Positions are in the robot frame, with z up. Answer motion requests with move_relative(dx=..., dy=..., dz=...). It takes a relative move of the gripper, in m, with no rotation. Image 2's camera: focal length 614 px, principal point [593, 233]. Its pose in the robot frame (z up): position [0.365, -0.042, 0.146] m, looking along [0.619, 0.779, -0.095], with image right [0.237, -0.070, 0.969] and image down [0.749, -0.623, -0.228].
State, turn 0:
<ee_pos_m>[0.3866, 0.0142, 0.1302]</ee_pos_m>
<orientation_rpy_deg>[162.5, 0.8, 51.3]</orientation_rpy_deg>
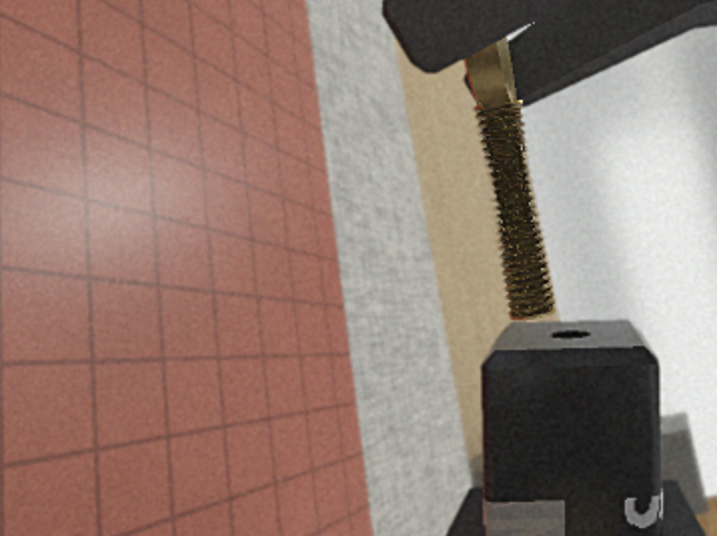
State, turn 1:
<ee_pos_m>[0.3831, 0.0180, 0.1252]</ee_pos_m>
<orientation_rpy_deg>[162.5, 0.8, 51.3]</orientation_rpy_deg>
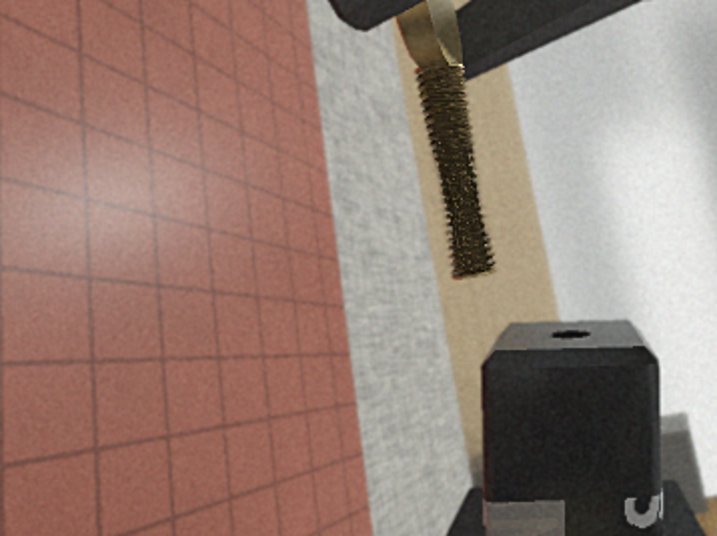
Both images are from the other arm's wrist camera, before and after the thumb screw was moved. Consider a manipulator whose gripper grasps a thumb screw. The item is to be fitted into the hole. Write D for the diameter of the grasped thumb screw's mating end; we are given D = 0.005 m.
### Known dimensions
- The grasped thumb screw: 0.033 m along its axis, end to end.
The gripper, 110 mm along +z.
move_relative(dx=0.0000, dy=0.0000, dz=0.1100)

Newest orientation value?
[162.5, 0.8, 51.3]

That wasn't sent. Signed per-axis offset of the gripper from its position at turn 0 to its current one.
[-0.0035, 0.0038, -0.0050]
